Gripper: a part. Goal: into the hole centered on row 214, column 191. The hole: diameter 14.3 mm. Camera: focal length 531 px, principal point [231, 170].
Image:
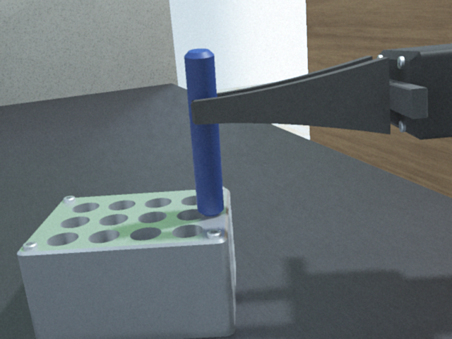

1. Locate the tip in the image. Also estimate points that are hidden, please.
[211, 212]
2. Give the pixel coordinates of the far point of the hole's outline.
[190, 209]
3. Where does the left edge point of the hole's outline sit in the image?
[176, 216]
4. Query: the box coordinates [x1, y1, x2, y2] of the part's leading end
[201, 207, 220, 216]
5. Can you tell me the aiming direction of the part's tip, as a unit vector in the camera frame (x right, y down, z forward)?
[0.05, 0.91, 0.42]
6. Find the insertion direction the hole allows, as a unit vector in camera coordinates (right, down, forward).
[0.08, 0.95, 0.31]
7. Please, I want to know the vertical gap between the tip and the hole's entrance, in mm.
1 mm
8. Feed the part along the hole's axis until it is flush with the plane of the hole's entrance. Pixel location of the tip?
[211, 213]
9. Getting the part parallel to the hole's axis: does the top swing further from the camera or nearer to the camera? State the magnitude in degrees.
Further, 7.0 degrees
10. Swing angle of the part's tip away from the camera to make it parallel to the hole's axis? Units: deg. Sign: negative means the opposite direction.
-7.0
